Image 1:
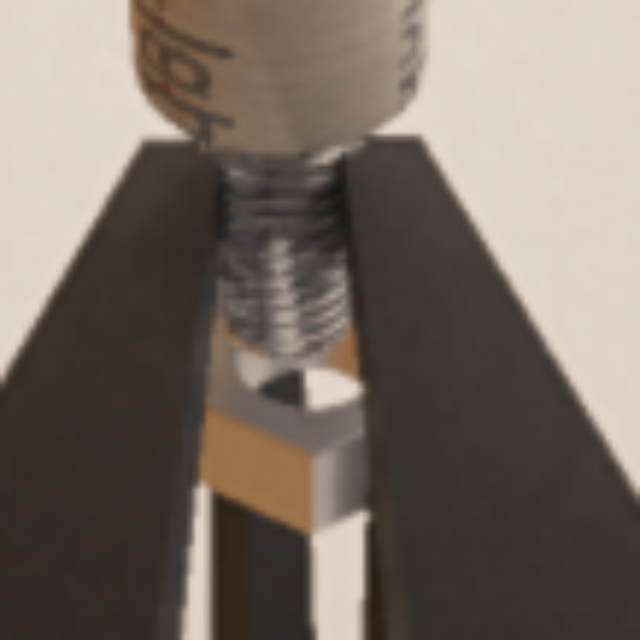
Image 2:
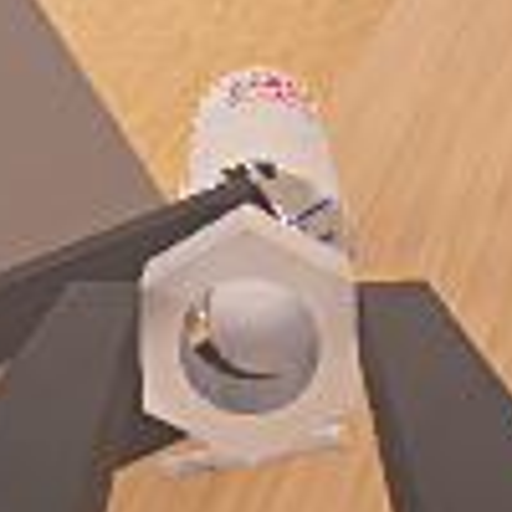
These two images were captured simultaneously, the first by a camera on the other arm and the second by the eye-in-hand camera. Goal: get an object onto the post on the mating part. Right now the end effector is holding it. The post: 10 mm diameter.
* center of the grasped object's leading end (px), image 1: [308, 346]
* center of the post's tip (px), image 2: [264, 318]
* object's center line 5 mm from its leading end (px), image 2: [249, 334]
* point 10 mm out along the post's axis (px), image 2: [265, 355]
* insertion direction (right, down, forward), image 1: [-0.02, -0.80, -0.60]
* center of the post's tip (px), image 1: [284, 307]
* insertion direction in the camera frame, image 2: [0.03, -0.17, 0.98]

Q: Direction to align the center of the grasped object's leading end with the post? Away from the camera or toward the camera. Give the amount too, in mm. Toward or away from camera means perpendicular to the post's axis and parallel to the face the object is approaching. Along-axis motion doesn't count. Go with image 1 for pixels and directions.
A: away, 0.3 mm
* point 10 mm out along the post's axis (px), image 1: [285, 402]
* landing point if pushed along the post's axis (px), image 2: [250, 303]
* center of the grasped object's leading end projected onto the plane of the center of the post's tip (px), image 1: [308, 311]
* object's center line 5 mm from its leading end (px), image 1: [309, 394]
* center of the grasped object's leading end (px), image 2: [250, 315]
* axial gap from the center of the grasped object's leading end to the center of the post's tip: 3.6 mm
